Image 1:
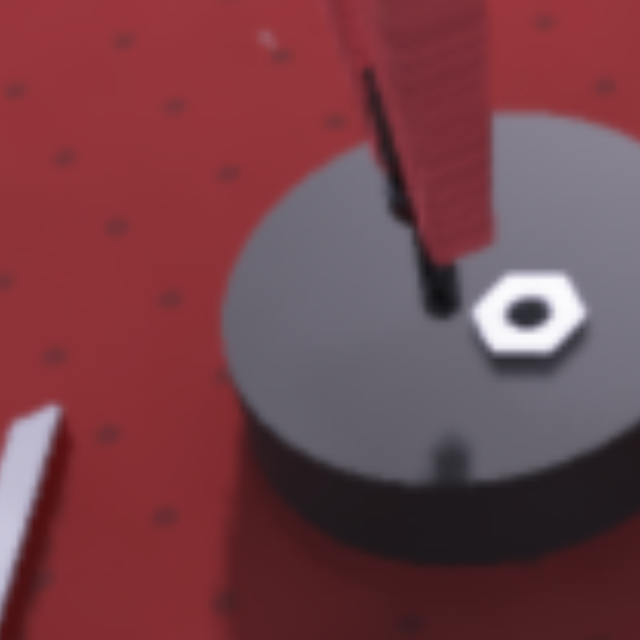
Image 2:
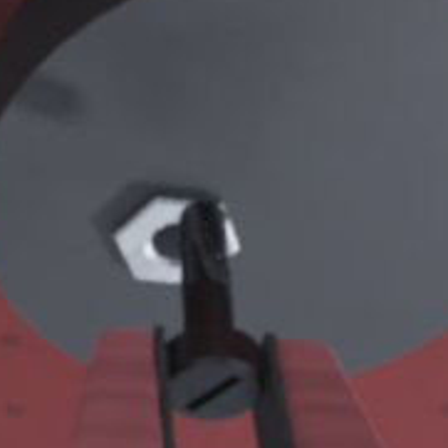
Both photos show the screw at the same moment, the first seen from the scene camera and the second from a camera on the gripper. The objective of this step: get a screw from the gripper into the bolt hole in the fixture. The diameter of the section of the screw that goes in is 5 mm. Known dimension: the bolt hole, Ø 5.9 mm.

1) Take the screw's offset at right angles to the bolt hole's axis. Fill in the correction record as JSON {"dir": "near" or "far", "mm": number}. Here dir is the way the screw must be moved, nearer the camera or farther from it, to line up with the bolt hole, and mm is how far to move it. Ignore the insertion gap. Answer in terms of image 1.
{"dir": "far", "mm": 2}
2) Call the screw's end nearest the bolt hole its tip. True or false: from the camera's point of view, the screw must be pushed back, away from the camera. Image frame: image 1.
True
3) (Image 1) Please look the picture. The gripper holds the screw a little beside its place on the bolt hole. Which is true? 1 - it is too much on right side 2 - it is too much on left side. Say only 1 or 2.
2
